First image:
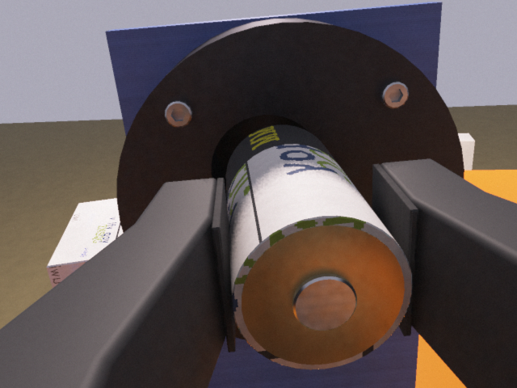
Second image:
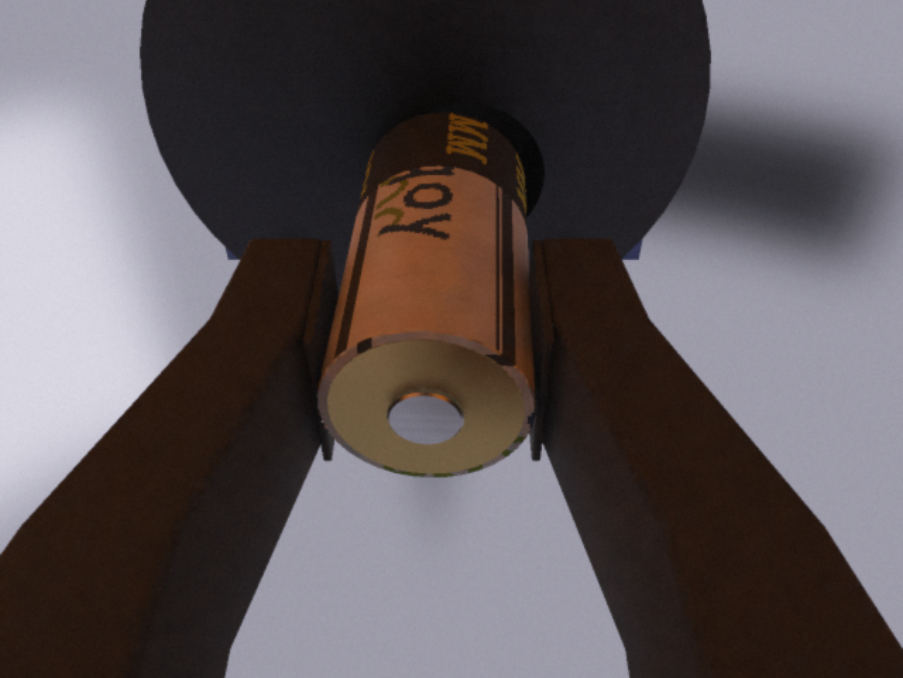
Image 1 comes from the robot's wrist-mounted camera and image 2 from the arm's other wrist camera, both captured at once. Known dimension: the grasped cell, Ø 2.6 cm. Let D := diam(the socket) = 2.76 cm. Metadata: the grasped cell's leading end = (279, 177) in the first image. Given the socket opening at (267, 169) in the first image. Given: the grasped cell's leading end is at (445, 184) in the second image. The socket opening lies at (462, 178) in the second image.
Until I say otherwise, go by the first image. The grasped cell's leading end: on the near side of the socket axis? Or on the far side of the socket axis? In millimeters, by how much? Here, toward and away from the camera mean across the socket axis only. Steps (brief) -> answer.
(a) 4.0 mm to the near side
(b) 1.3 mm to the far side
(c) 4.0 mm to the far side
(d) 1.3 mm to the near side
The first image: tip at (279, 177), socket at (267, 169)
The second image: tip at (445, 184), socket at (462, 178)
Let g be the gap along the axis, d the offset away from the first image's camera, and s the offset to the right in the first image
s ≈ 2.7 mm
In the first image it looks 2.3 mm out along the axis: 0.34 g + 0.94 d - 0.03 s = 2.3
In the second image it looks 0.9 mm out along the axis: 0.52 g - 0.85 d + 0.08 s = 0.9
Solving: g = 3.4 mm, d = 1.3 mm
Answer: b
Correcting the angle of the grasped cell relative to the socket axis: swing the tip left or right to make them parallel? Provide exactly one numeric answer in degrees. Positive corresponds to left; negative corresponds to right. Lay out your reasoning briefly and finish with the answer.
Tip at (279, 177)
50 mm back along its center line: (323, 299)
If it were straight, that would be at (309, 301)
The difference has a component of 14.4 px right
At about 7.08 px/mm, that's 14.4 / 7.08 = 2.0 mm
Its rear end leans asin(2.0 / 50) = 2° that way, so its tip points left
Answer: -2
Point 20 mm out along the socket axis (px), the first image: (272, 202)
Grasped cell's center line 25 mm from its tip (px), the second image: (437, 280)
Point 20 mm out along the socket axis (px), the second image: (463, 250)
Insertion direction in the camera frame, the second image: [0.00, -0.68, 0.73]
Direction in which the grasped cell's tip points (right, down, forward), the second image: [0.04, -0.68, 0.73]
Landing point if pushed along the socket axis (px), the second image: (445, 173)
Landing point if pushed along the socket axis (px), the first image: (278, 172)
